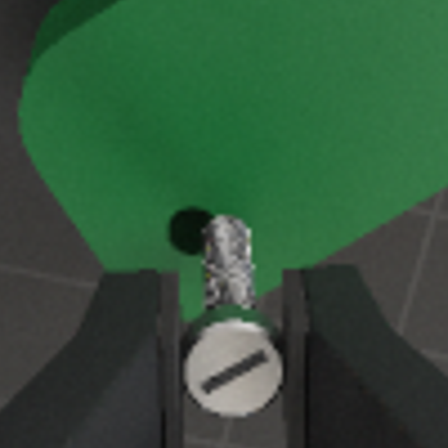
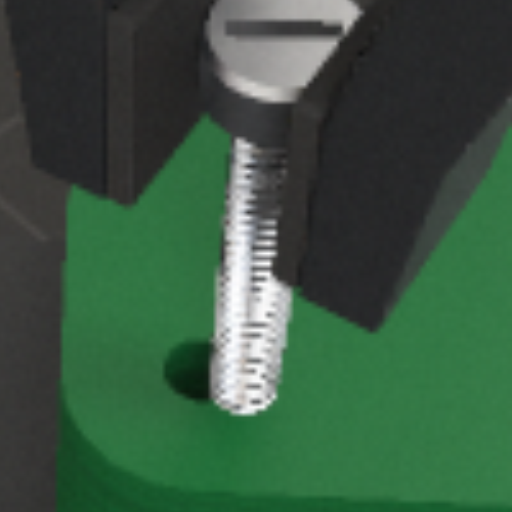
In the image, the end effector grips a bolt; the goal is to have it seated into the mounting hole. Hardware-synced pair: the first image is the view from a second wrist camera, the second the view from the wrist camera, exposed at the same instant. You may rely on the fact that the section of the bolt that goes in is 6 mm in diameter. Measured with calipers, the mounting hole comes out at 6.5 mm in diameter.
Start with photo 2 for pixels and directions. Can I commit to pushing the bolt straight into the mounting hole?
No. Swing the bolt's rear end 2 deg to the right, pivoting on its leading end. Shift the bolt 4 mm to the left and 2 mm further from the camera. Then push it straight in.
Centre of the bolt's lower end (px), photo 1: [226, 235]
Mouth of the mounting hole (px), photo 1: [192, 231]
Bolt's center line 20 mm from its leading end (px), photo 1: [229, 297]
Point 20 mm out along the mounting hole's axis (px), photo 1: [197, 287]
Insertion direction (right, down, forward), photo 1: [-0.05, -0.40, 0.92]
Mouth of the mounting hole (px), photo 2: [200, 370]
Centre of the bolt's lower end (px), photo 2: [243, 387]
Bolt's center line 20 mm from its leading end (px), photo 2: [261, 232]
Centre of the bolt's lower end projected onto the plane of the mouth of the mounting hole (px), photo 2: [241, 395]
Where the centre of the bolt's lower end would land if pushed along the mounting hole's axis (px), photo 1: [225, 232]
